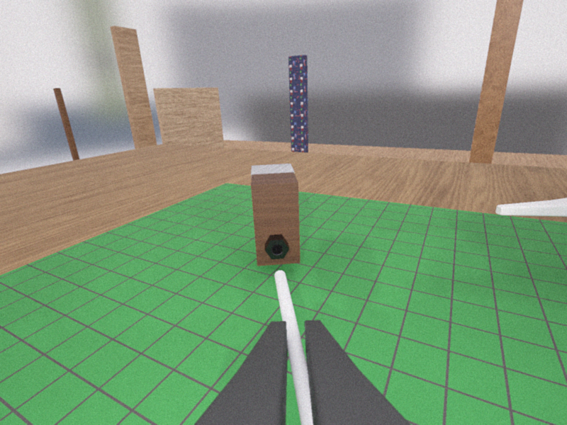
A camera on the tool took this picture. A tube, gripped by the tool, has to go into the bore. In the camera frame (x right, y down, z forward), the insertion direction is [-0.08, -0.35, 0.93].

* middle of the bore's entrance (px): (277, 249)
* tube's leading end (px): (279, 275)
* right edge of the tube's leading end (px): (285, 274)
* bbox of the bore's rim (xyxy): [271, 244, 282, 254]
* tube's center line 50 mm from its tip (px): (293, 339)
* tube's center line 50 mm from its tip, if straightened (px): (287, 339)
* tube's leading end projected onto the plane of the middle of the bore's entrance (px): (277, 254)

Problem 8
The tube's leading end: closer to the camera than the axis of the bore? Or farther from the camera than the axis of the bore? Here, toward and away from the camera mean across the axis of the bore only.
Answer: farther

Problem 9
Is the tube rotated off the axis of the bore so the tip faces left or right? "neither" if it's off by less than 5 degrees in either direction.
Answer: neither
